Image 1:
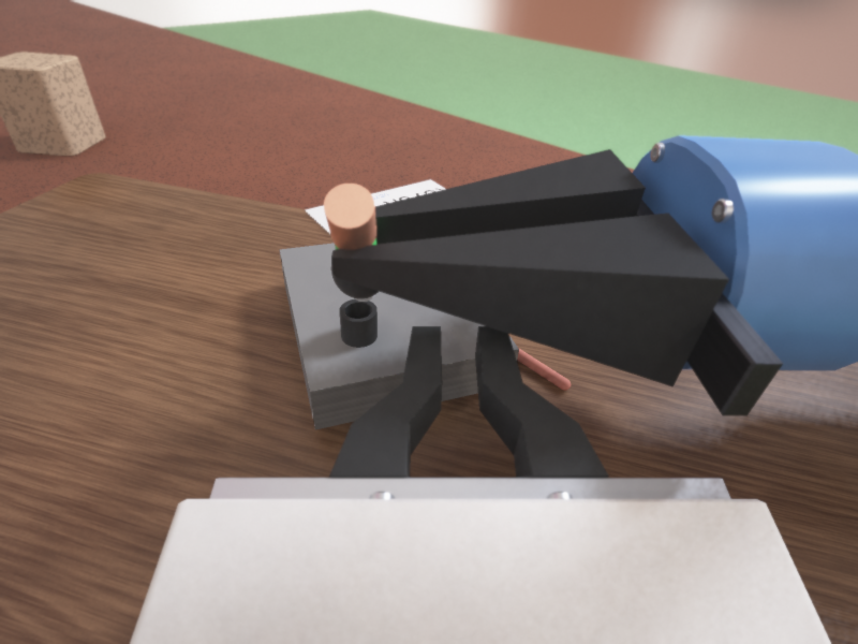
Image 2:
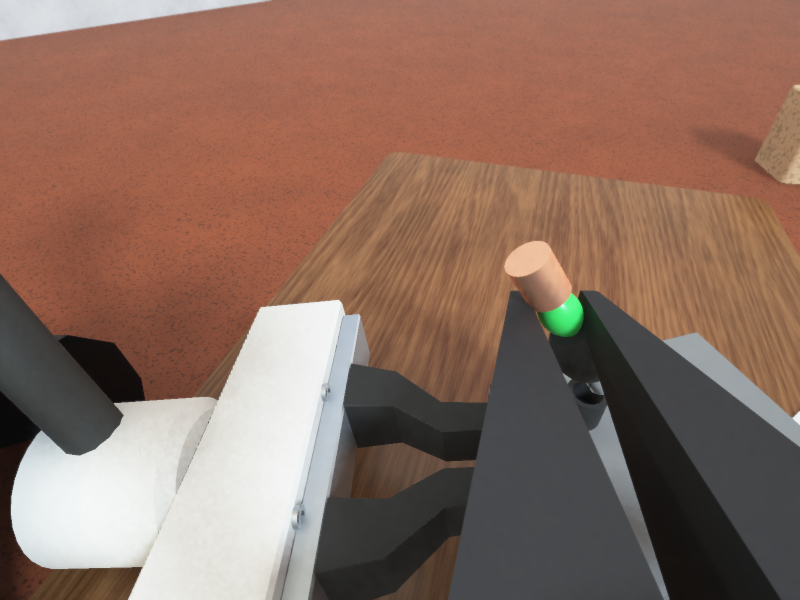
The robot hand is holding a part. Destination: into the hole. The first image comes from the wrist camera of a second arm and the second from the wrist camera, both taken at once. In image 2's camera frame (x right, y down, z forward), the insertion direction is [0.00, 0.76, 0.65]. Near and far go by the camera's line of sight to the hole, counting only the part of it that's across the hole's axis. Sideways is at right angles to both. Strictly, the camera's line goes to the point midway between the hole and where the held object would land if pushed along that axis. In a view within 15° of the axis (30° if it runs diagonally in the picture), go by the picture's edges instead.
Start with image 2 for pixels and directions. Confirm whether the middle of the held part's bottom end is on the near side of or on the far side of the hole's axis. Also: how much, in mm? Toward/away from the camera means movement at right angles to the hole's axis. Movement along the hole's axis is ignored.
0.3 mm to the near side
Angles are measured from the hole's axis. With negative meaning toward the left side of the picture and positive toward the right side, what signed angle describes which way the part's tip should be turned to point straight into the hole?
-28°
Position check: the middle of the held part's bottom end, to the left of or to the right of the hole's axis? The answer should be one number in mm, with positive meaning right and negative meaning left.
2.8
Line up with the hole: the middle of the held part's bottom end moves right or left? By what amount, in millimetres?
2.8 mm left
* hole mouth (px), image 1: (358, 309)
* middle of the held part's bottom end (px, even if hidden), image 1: (363, 290)
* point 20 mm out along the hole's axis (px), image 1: (356, 256)
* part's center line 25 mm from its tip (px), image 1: (358, 257)
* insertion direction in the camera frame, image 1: [-0.05, 0.78, 0.63]
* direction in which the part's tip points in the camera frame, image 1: [-0.07, 0.29, 0.95]
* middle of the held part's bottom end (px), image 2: (603, 383)
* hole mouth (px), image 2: (588, 392)
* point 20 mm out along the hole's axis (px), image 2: (607, 345)
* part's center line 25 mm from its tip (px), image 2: (571, 331)
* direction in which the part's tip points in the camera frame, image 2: [0.56, 0.63, 0.53]
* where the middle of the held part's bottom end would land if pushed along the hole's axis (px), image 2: (597, 396)
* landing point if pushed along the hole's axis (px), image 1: (364, 305)
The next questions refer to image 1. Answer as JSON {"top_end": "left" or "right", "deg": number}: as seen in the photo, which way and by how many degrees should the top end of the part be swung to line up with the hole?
{"top_end": "right", "deg": 3}
